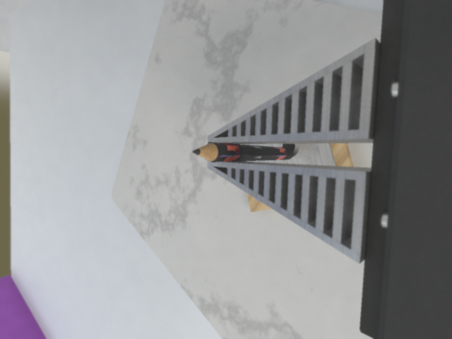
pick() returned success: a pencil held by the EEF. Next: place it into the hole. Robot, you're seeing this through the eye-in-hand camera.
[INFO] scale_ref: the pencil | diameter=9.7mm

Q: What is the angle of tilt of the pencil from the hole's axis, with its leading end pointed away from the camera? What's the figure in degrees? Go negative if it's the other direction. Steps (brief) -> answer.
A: If it were straight, the pencil would be seen about 23° from end-on
It's seen about 20° from end-on
Its tail end leans 23 - 20 = 3° nearer to the camera, so its leading end points further from the camera
Answer: 3

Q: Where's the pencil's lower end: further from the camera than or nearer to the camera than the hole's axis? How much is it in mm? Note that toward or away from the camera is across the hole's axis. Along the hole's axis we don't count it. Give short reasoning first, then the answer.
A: Leading end at [287, 153], hole at [288, 146]
Gap along the axis ≈ 2.1 mm
Pushed straight in, it lands at [288, 153]
Its miss has a component of 1.0 px nearer to the camera
Scale that way ≈ 1.19 px/mm
Offset = 1.0 / 1.19 = 0.8 mm
Answer: 0.8 mm nearer

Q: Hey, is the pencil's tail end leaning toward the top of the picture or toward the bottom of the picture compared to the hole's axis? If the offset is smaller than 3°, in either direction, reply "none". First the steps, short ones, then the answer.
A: Leading end at [287, 153]
50 mm back along its center line: [259, 153]
If it were straight, that would be at [255, 152]
The difference has a component of 0.3 px toward the bottom of the picture
At about 1.59 px/mm, that's 0.3 / 1.59 = 0.2 mm
Its tail end leans asin(0.2 / 50) = 0° that way
Answer: none

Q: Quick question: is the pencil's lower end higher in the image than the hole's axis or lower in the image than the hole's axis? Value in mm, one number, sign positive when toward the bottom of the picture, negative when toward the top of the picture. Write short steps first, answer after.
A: Leading end at [287, 153], hole at [288, 146]
Gap along the axis ≈ 2.1 mm
Pushed straight in, it lands at [288, 153]
Its miss has a component of 7.1 px toward the bottom of the picture
Scale that way ≈ 1.26 px/mm
Offset = 7.1 / 1.26 = 5.6 mm
Answer: 5.6

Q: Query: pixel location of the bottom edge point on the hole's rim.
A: [288, 153]

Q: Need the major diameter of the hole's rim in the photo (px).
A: 13

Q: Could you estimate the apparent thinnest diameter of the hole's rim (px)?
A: 12

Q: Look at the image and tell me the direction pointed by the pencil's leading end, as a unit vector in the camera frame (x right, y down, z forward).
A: [0.57, -0.06, 0.82]

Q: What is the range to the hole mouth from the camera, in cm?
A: 20.6 cm
